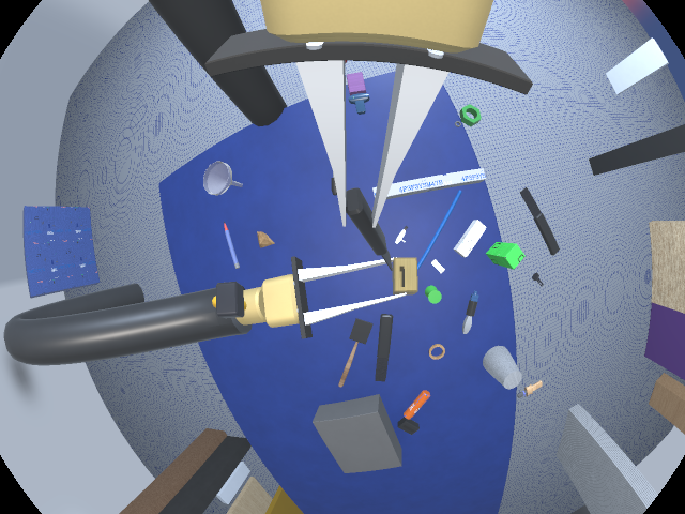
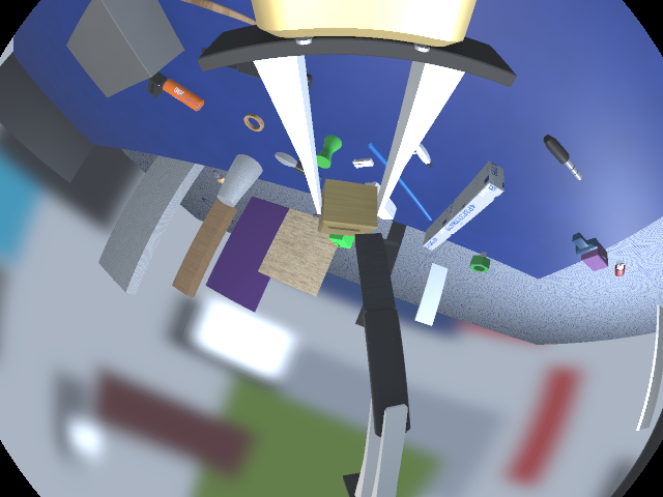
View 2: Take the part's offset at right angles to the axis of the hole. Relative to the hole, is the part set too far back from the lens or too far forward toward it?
Too far forward toward the lens, 9 mm.
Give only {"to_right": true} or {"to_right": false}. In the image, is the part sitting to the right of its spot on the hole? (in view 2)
{"to_right": true}
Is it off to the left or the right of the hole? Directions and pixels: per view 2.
right
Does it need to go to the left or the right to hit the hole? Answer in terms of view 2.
left
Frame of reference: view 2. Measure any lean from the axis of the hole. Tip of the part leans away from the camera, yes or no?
Yes
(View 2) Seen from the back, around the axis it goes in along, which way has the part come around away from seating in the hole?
Counterclockwise
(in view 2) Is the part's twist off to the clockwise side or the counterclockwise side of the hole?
counterclockwise
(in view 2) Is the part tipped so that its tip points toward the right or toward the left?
Its tip points toward the left.
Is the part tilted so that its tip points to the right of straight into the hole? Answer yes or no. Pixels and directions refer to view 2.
no
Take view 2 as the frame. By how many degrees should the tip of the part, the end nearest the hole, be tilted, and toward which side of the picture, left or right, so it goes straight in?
9.1° to the right
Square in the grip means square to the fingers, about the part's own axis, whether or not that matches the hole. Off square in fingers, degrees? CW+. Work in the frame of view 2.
-6.7°
